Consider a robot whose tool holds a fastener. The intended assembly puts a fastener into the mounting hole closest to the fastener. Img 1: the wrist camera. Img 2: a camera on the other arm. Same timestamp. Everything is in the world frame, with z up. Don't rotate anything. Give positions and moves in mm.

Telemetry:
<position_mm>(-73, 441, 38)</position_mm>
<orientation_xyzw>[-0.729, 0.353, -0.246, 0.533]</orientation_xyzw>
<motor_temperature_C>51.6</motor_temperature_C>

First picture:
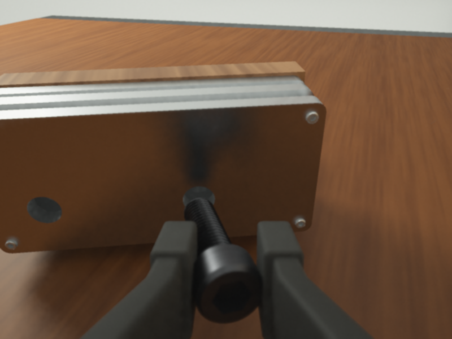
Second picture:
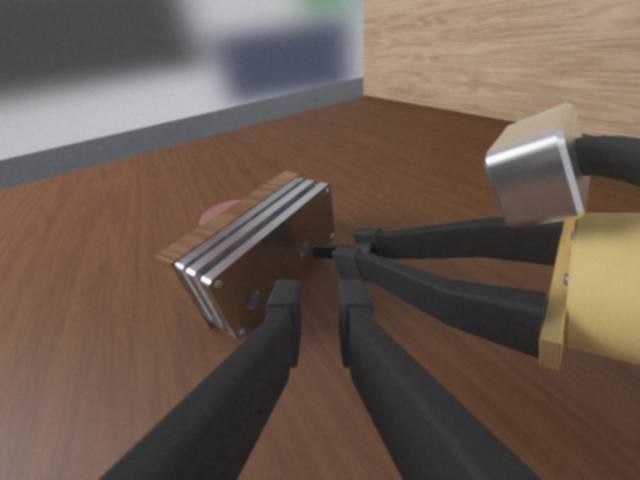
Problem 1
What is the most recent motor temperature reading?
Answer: 51.6 C
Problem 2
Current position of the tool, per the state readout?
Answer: (-73, 441, 38)
